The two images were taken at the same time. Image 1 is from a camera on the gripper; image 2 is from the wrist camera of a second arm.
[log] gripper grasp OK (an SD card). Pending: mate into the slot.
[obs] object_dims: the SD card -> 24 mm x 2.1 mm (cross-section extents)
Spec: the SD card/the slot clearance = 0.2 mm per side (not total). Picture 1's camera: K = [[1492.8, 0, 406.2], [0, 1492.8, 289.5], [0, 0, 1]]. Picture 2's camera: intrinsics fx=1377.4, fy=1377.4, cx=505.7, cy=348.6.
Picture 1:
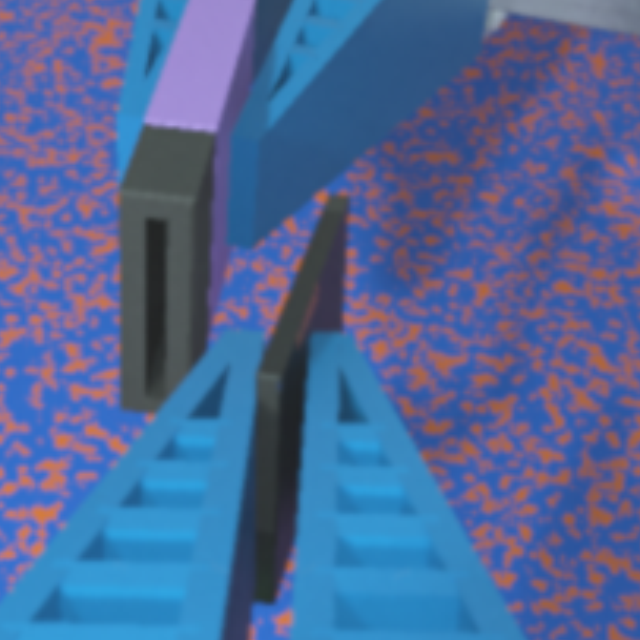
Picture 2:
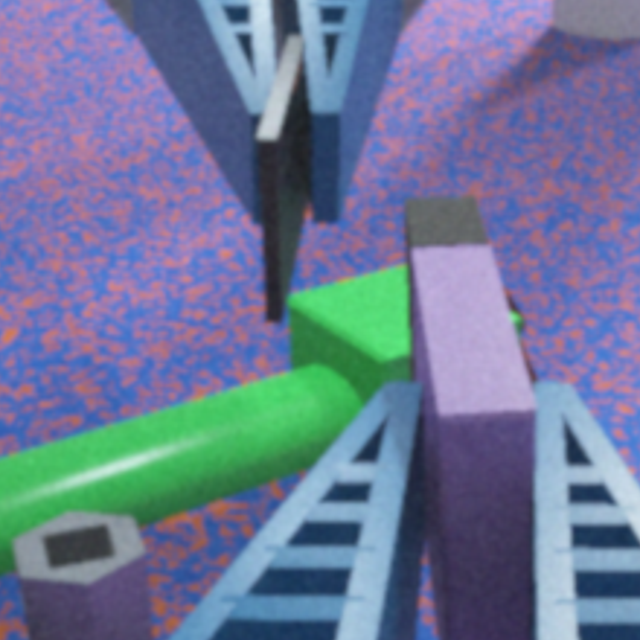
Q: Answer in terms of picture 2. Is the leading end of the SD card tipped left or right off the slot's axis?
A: left
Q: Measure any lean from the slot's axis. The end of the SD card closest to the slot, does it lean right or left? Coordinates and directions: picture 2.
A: It leans left.
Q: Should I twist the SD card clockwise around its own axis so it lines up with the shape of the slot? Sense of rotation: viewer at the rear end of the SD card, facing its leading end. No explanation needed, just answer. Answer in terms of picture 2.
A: yes
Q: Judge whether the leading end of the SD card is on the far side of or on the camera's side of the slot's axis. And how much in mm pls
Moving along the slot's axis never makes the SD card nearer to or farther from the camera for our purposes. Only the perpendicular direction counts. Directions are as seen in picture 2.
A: 9.0 mm to the camera's side
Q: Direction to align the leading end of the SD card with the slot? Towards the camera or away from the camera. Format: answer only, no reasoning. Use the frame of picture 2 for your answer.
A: away
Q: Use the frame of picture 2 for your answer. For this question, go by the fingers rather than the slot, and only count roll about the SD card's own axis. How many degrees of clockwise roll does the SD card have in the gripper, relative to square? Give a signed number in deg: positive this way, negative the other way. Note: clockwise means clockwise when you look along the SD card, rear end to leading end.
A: 1
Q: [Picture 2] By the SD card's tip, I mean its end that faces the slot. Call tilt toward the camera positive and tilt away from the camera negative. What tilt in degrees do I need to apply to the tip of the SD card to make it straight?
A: +5°
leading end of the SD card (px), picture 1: (334, 299)
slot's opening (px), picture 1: (155, 312)
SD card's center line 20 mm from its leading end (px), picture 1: (294, 413)
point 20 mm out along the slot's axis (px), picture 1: (117, 438)
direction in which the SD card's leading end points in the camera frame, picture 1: [0.14, -0.50, 0.85]
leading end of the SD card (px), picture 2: (270, 235)
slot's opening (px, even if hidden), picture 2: (441, 316)
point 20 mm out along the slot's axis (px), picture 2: (428, 247)
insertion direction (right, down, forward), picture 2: [0.12, 0.46, -0.88]
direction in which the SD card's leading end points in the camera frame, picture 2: [0.02, 0.54, -0.84]
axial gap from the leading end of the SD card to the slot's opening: 5.7 mm
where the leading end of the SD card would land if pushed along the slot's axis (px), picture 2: (269, 255)
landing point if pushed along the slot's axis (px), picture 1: (339, 267)
